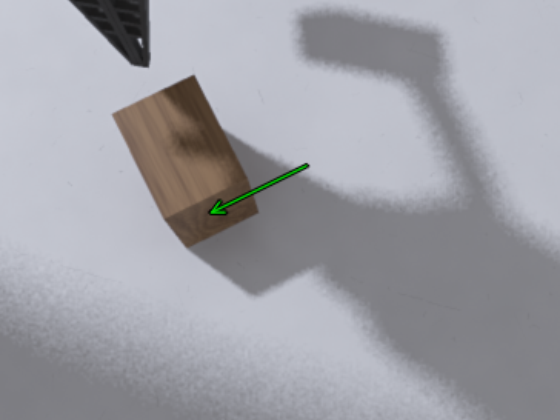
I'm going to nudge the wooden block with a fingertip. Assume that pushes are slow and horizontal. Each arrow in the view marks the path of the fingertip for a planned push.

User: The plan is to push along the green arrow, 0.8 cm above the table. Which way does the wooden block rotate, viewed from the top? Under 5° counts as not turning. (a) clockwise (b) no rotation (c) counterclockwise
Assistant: a
